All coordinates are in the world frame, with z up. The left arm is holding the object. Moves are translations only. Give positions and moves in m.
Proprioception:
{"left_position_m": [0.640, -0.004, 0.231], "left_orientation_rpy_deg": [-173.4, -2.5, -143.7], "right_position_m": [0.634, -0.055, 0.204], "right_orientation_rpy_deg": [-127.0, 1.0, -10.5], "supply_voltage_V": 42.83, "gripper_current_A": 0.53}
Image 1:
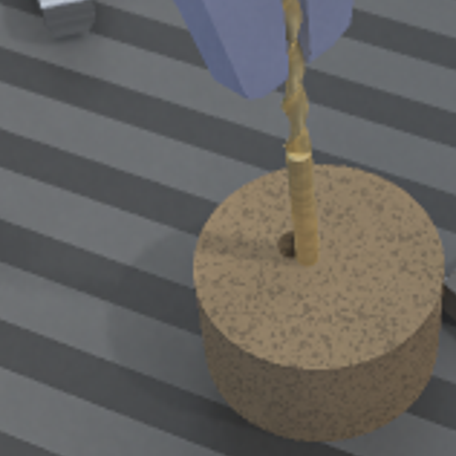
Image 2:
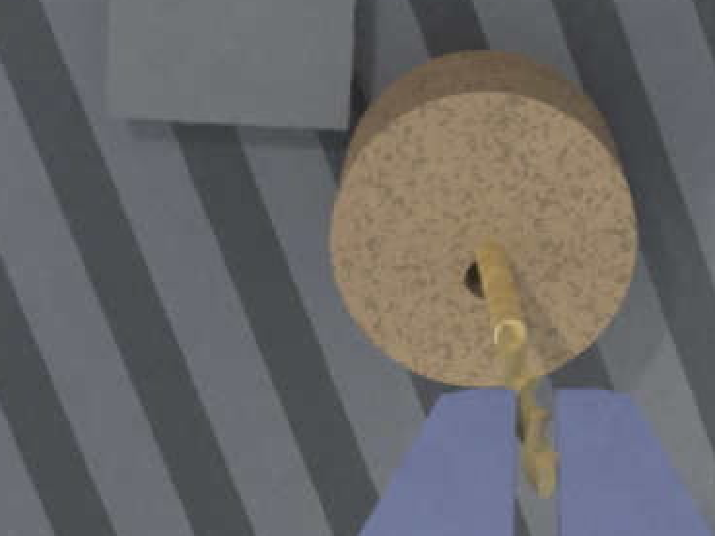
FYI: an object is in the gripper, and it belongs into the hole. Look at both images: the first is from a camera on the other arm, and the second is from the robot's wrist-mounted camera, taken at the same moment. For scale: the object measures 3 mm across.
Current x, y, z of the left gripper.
[0.640, -0.004, 0.231]
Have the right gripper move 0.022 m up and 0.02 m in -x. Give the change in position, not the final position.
[-0.020, 0.000, 0.022]
